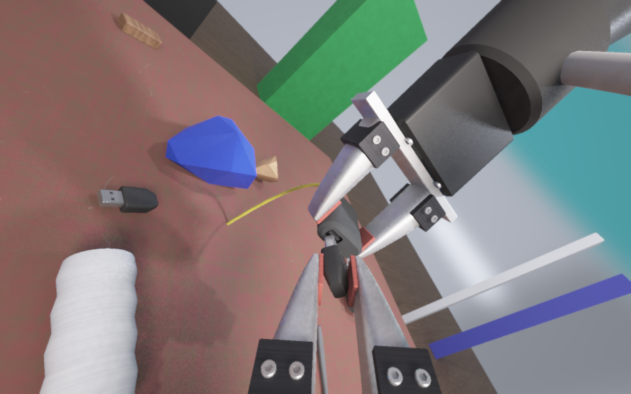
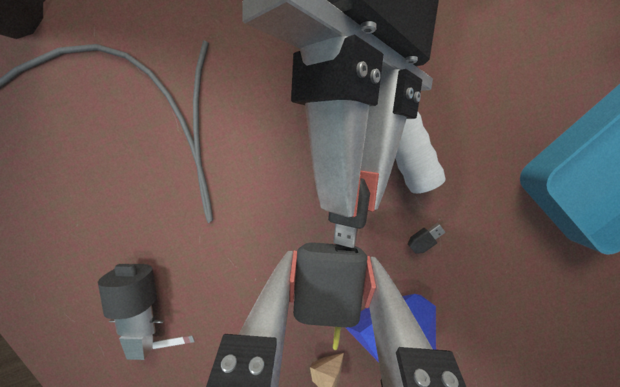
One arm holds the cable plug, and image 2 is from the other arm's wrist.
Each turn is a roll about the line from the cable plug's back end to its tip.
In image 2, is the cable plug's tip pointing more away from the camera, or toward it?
Away
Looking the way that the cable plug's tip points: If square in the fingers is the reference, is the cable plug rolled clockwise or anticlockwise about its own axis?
Anticlockwise
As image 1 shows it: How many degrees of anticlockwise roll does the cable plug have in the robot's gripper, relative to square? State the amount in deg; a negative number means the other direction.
21.5
